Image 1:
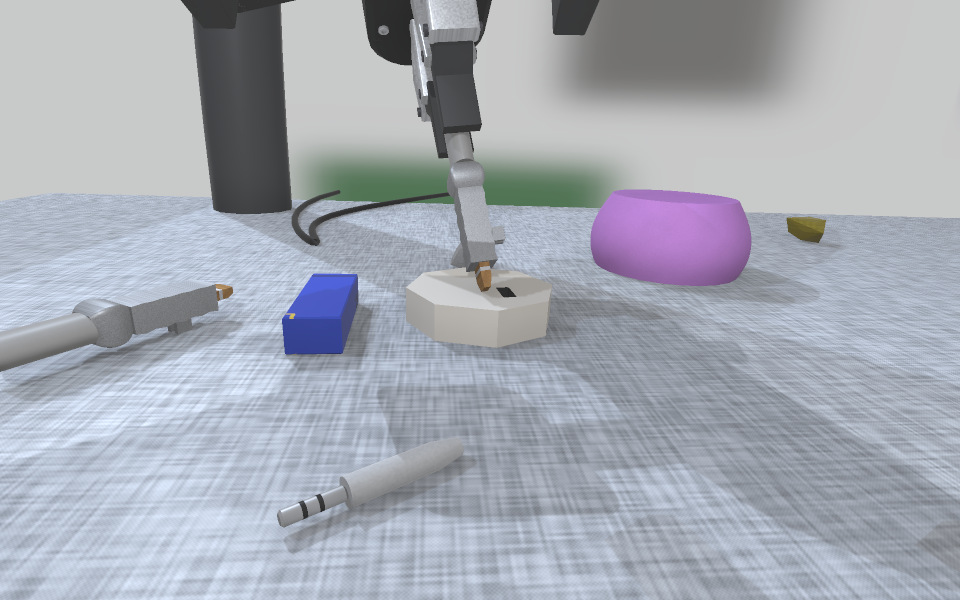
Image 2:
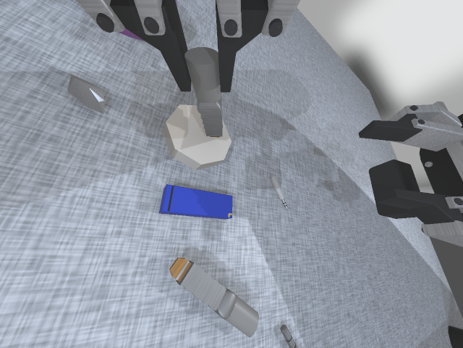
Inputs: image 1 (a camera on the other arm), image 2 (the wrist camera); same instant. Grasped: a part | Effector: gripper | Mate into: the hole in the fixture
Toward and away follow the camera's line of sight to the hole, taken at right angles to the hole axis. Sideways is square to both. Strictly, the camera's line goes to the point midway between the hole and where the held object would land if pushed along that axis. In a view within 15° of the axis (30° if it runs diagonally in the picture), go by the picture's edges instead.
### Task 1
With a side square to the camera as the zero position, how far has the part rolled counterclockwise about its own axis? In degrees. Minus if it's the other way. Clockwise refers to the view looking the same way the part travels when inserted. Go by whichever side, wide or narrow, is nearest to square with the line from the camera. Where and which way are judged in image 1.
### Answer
+12

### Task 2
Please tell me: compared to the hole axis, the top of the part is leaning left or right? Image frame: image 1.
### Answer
Left

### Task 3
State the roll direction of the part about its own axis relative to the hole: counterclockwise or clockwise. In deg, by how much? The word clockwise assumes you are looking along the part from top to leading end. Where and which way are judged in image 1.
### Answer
0°

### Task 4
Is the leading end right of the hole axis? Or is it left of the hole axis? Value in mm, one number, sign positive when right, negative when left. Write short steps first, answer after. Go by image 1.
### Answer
Leading end at [485, 289], hole at [505, 292]
Gap along the axis ≈ 2.3 mm
Pushed straight in, it lands at [485, 294]
Its miss has a component of 20.1 px left
Scale that way ≈ 2.41 px/mm
Offset = 20.1 / 2.41 = 8.3 mm
Answer: -8.3

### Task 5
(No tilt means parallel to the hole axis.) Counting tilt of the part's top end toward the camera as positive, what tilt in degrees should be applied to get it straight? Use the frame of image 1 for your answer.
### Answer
28°

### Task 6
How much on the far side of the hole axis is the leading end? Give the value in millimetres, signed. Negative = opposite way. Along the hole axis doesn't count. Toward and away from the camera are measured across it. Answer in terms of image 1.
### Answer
-4.9

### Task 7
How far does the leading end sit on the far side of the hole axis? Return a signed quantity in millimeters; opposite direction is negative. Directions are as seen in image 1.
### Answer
-4.9

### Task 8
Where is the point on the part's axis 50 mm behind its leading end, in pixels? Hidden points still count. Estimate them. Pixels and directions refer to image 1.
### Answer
[464, 176]

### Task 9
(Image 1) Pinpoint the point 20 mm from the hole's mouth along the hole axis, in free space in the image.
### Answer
[508, 245]

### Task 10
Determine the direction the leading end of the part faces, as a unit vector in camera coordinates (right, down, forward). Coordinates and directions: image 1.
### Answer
[0.18, 0.97, -0.17]

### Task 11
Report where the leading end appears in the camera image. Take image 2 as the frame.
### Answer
[215, 135]

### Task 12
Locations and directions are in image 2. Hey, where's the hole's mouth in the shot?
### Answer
[211, 128]

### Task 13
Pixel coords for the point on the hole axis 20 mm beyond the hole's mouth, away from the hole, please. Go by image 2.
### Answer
[221, 116]

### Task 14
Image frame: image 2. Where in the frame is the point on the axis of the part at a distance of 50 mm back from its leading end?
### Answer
[209, 100]

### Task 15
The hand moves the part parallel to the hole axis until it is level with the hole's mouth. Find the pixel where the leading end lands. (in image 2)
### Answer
[214, 137]
